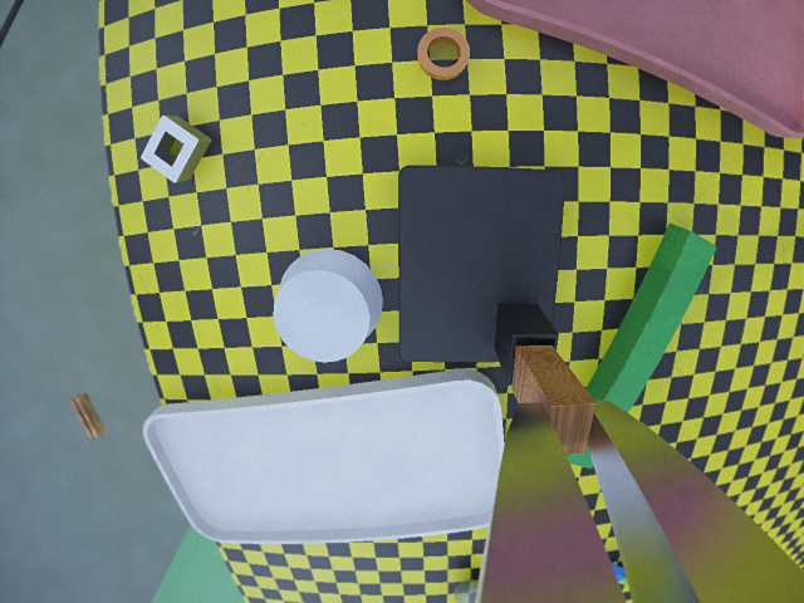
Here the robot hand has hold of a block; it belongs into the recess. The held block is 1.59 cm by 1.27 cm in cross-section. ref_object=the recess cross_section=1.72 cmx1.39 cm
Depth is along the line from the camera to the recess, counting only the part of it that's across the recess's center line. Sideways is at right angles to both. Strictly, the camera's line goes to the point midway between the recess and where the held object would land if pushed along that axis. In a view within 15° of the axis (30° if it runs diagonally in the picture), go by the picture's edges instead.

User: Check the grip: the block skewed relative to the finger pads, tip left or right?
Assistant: left
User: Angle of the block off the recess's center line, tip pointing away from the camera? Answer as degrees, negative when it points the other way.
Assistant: 1
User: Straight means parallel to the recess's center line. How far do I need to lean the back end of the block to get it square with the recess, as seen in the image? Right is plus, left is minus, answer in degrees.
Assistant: -3°
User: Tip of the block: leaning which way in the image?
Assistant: Left
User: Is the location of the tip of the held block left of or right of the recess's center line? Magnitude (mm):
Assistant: left, 1.5 mm
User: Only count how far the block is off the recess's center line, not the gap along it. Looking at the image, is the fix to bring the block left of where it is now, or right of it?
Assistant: The fix is to bring it right.
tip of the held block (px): [531, 366]
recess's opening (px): [533, 361]
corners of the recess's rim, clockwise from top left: [516, 338], [555, 338], [549, 382], [511, 382]
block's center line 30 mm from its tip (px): [558, 412]
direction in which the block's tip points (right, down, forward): [-0.01, -0.30, 0.95]
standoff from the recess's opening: 4.3 mm
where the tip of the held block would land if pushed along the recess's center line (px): [528, 361]
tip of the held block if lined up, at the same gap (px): [536, 366]
